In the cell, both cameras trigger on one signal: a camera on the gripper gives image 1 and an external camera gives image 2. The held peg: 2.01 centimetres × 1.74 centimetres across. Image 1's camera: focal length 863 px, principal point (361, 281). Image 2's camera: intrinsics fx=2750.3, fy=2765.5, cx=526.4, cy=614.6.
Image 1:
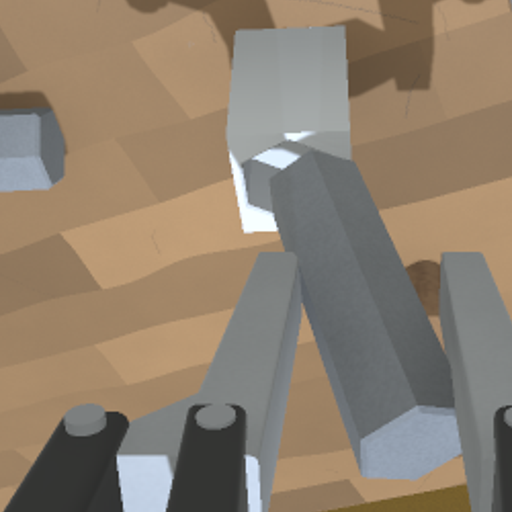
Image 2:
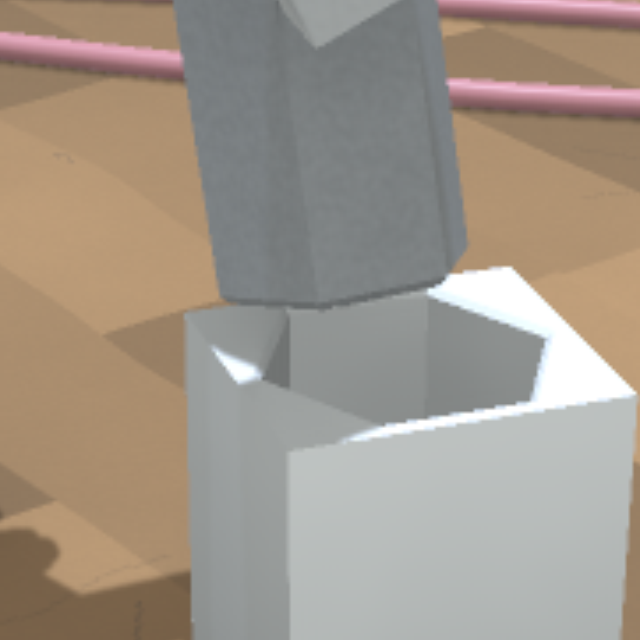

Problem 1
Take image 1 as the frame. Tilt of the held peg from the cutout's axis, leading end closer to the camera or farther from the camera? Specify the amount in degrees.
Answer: Farther, 5°
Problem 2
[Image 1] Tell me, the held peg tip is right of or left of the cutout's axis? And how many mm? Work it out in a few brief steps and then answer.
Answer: Leading end at (312, 187), cutout at (293, 184)
Gap along the axis ≈ 4.6 mm
Pushed straight in, it lands at (312, 171)
Its miss has a component of 18.9 px right
Scale that way ≈ 4.88 px/mm
Offset = 18.9 / 4.88 = 3.9 mm
Answer: Right, 3.9 mm
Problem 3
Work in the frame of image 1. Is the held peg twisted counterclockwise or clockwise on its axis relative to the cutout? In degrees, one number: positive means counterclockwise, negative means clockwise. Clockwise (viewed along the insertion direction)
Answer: -1
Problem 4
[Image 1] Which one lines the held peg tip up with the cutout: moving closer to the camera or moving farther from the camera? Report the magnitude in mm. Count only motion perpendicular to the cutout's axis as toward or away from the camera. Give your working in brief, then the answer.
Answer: Image 1: leading end at (312, 187), cutout at (293, 184)
Image 2: leading end at (347, 280), cutout at (406, 352)
Let g be the gap along the axis, d the offset away from image 1's camera, and s the offset to the right in image 1
s ≈ 3.9 mm
In image 1 it looks 0.5 mm out along the axis: 0.69 g + 0.72 d - 0.01 s = 0.5
In image 2 it looks -4.6 mm across the axis (right is positive): 0.95 d - 0.31 s = -4.6
Solving: g = 4.5 mm, d = -3.6 mm
Answer: Farther, 3.6 mm
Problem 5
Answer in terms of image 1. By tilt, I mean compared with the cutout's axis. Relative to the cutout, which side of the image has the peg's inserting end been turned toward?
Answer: Left
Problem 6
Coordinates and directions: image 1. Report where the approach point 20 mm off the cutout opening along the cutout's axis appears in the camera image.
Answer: (292, 256)
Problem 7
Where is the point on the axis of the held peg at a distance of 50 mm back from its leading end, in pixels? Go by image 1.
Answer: (389, 377)
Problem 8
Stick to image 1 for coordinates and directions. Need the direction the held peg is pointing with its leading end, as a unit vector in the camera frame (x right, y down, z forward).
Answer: [-0.28, -0.69, 0.67]
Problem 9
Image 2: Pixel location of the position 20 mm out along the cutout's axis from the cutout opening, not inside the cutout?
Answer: (412, 101)
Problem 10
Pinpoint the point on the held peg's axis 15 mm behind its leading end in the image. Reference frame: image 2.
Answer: (318, 82)
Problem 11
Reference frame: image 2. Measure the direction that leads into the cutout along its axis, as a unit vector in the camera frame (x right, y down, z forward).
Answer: [-0.04, 0.85, 0.52]
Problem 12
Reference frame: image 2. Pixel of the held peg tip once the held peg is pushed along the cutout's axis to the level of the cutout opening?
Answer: (346, 336)
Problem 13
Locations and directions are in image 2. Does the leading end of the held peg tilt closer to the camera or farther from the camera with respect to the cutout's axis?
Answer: Closer
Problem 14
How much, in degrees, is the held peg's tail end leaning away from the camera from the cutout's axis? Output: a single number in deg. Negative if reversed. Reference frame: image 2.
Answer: 12
